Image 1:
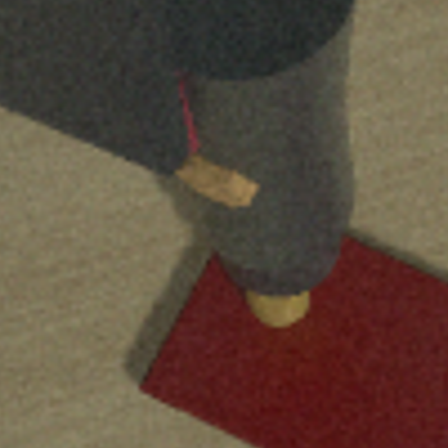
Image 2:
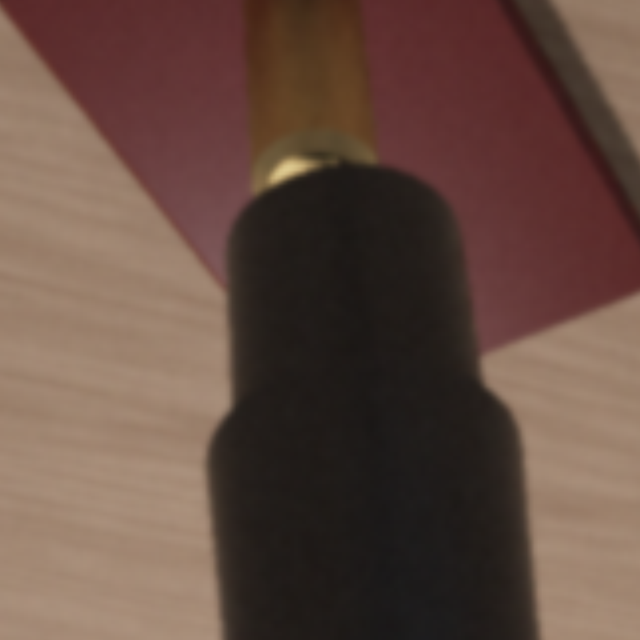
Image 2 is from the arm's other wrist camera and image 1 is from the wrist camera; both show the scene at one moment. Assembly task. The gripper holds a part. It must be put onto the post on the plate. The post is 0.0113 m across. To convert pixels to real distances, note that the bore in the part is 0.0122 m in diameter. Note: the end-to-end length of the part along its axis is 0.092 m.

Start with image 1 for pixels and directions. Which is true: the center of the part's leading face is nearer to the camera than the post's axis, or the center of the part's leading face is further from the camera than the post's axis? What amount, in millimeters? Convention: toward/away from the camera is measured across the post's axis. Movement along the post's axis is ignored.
0 mm
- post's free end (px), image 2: [316, 190]
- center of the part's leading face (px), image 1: [279, 238]
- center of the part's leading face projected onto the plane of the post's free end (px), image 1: [281, 250]
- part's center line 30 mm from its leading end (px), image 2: [369, 525]
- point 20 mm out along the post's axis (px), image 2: [330, 354]
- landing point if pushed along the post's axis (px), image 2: [338, 194]
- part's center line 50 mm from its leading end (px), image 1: [261, 123]
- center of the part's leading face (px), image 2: [343, 250]
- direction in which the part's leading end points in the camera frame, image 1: [-0.01, 0.30, 0.95]

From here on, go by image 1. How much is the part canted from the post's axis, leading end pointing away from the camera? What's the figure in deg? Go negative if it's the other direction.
0

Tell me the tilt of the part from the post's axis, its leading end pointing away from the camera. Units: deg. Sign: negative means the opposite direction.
0
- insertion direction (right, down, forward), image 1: [0.00, 0.31, 0.95]

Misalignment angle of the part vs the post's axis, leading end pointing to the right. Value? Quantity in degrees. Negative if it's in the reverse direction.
0
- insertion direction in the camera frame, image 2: [0.00, -0.71, 0.70]
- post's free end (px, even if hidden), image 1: [270, 254]
